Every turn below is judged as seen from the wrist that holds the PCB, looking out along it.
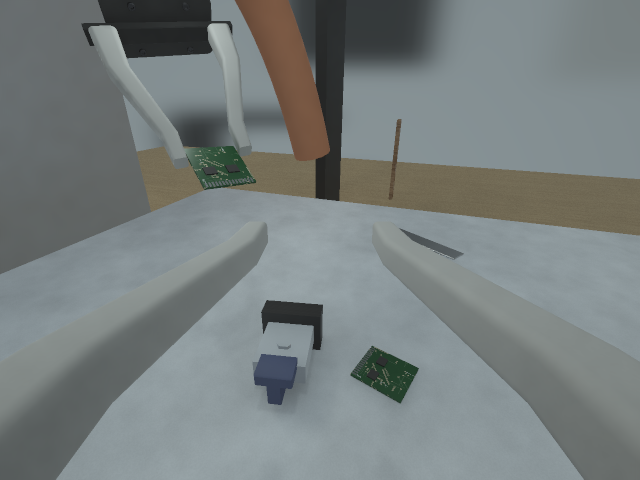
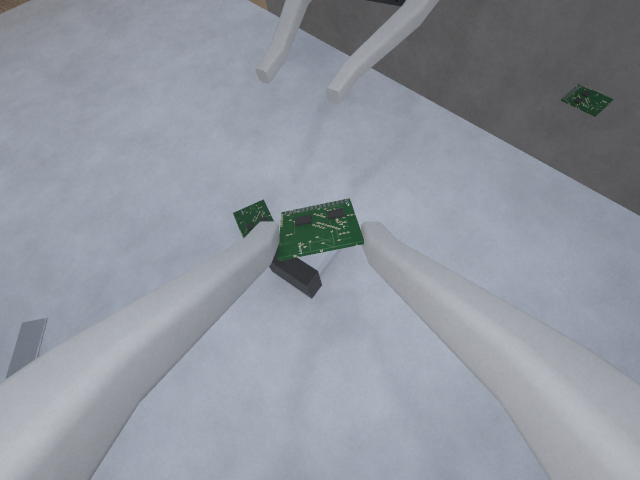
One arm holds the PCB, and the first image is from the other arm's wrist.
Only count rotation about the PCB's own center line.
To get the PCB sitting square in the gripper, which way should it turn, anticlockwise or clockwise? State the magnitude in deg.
11 deg clockwise
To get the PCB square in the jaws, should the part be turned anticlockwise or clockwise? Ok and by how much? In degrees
11 deg clockwise
